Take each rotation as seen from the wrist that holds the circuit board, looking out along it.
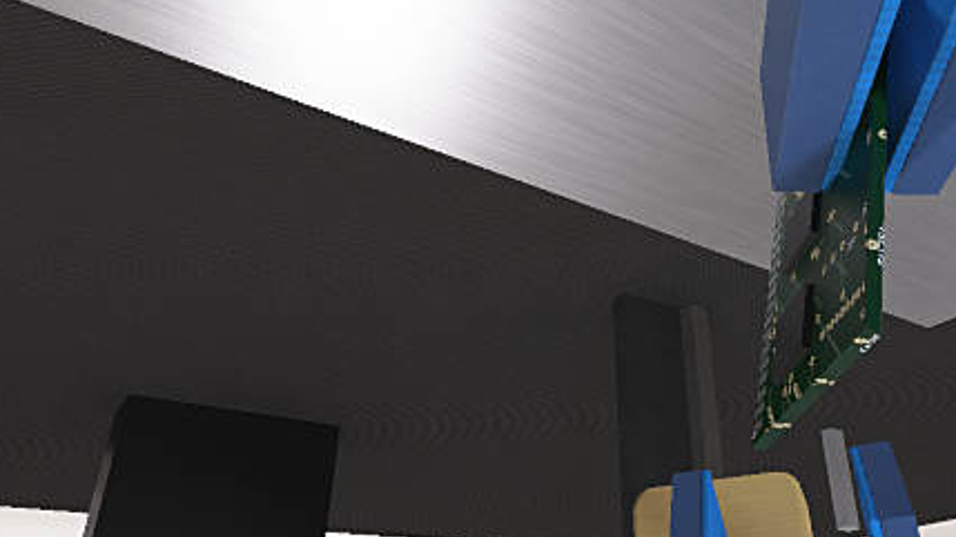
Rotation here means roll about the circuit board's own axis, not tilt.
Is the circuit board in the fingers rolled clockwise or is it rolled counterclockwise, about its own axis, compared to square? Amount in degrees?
Clockwise, 9 degrees
